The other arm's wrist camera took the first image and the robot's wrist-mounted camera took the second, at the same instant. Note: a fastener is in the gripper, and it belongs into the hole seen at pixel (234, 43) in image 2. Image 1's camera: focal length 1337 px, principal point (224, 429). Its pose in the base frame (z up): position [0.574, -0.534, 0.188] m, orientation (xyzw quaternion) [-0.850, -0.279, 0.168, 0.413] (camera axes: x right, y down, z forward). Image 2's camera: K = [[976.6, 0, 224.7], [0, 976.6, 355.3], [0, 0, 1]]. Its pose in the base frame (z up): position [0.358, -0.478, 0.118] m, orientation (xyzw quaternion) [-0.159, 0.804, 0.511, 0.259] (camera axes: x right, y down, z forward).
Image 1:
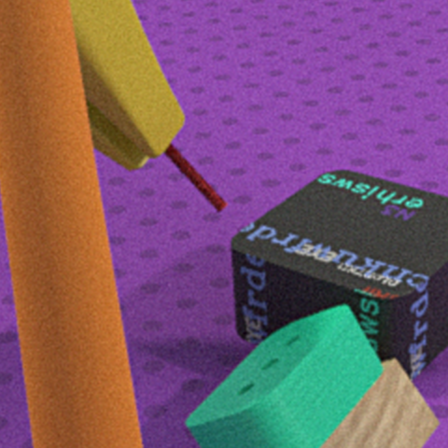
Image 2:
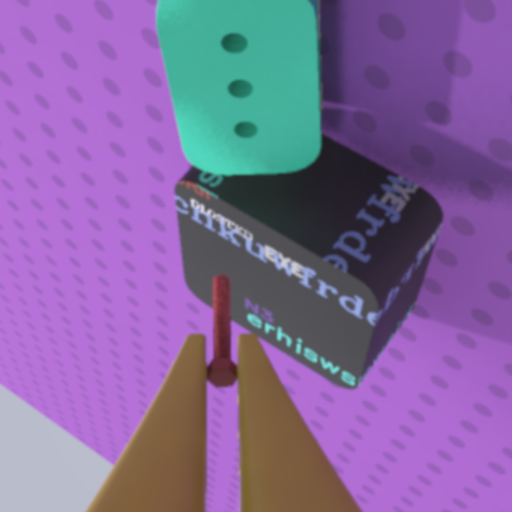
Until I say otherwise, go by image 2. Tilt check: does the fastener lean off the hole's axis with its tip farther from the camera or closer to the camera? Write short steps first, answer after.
If it were straight, the fastener would be seen about 56° from end-on
It's seen about 43° from end-on
Its rear end leans 56 - 43 = 13° closer to the camera, so its tip points farther from the camera
Answer: Farther
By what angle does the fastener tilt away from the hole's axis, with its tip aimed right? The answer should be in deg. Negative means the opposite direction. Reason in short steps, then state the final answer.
Tip at (221, 280)
20 mm back along its center line: (222, 368)
If it were straight, that would be at (215, 384)
The difference has a component of 6.0 px right
At about 6.32 px/mm, that's 6.0 / 6.32 = 0.9 mm
Its rear end leans asin(0.9 / 20) = 3° that way, so its tip points left
Answer: -3
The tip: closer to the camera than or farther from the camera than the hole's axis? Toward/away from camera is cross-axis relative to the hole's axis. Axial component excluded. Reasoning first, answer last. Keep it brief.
Image 2: tip at (221, 280), hole at (234, 43)
Image 1: tip at (222, 208), hole at (245, 389)
Let g be the gap along the axis, d the offset away from image 2's camera, and s the offset to the right in image 2
s ≈ 0.3 mm
In image 2 it looks 38.4 mm out along the axis: 0.68 g + 0.73 d = 38.4
In image 1 it looks 36.1 mm out along the axis: 0.97 g + 0.15 d + 0.2 s = 36.1
Solving: g = 33.9 mm, d = 21.0 mm
Answer: Farther
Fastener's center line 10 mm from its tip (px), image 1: (191, 174)
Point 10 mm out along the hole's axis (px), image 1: (221, 350)
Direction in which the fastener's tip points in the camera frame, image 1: [0.66, 0.66, 0.35]
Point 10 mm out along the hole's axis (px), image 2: (231, 87)
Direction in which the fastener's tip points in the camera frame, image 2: [-0.01, -0.74, 0.67]
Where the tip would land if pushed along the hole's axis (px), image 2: (230, 128)
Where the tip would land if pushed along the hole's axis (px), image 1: (300, 338)
